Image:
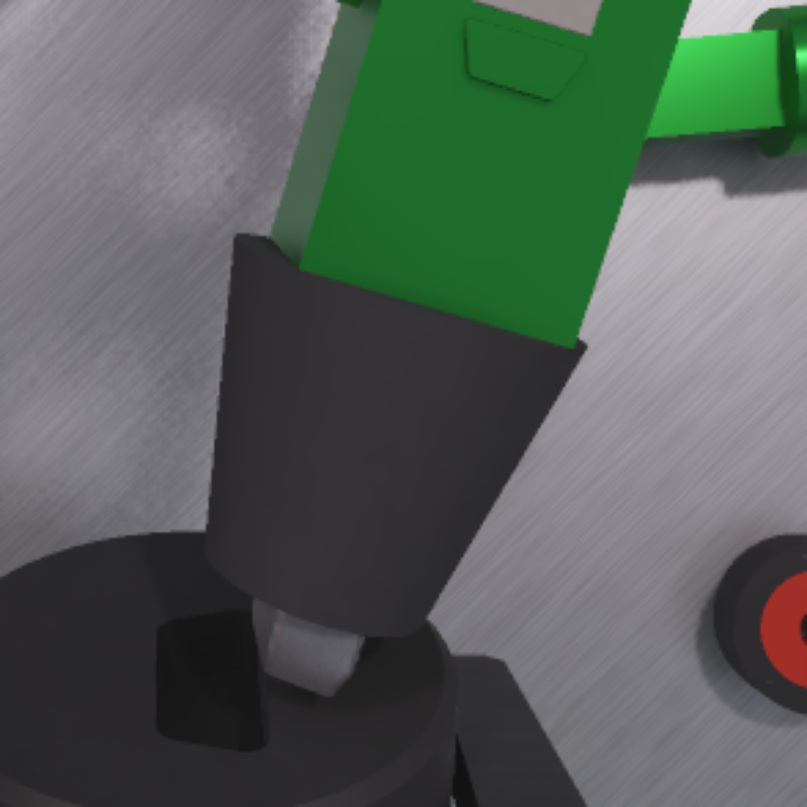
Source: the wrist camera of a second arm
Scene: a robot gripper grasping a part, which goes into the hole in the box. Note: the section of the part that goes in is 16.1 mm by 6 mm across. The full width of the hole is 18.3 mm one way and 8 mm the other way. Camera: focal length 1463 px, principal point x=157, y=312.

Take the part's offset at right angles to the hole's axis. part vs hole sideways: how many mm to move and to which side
6 mm, left
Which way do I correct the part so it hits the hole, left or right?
left
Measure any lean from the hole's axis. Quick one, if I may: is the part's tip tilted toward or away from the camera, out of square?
Toward
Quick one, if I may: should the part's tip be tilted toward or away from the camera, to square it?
Away
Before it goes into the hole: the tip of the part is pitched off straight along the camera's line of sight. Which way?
Toward the lens
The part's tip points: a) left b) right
a
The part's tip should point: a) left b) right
b
